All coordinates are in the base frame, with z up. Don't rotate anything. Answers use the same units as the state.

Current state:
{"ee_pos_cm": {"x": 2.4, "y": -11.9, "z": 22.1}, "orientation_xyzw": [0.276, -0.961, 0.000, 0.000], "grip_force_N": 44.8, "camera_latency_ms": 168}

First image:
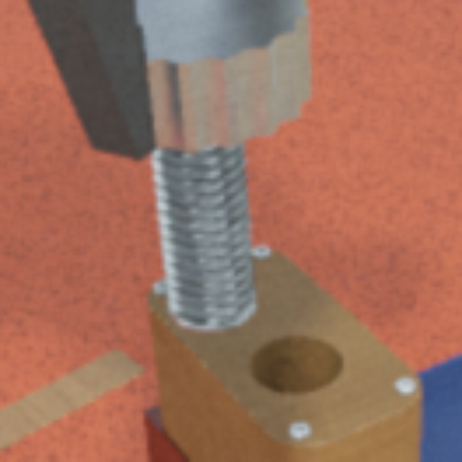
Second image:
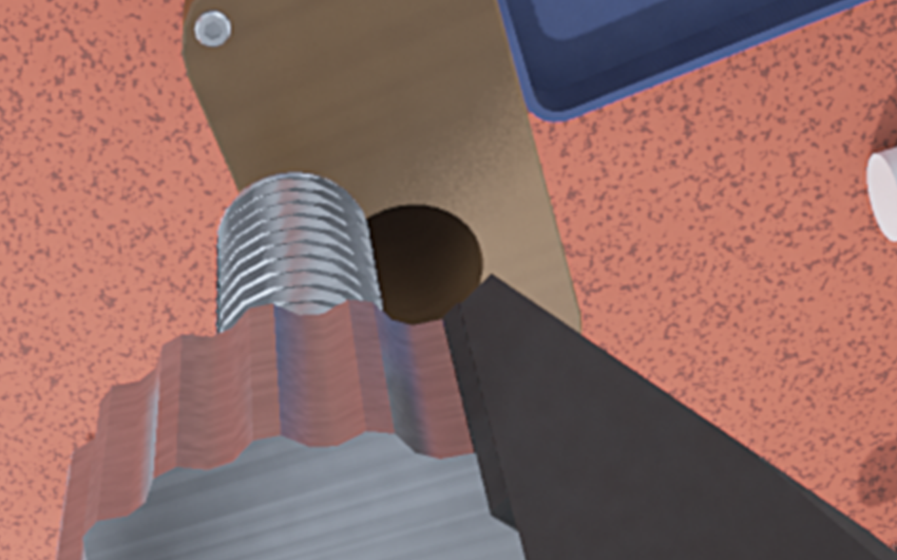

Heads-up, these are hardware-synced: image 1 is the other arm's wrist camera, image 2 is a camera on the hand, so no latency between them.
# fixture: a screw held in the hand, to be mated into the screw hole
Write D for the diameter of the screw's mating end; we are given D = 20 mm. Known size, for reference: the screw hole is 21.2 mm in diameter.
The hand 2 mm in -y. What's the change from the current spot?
{"x": 0.0, "y": -0.2, "z": 0.0}

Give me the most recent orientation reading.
[0.276, -0.961, 0.000, 0.000]
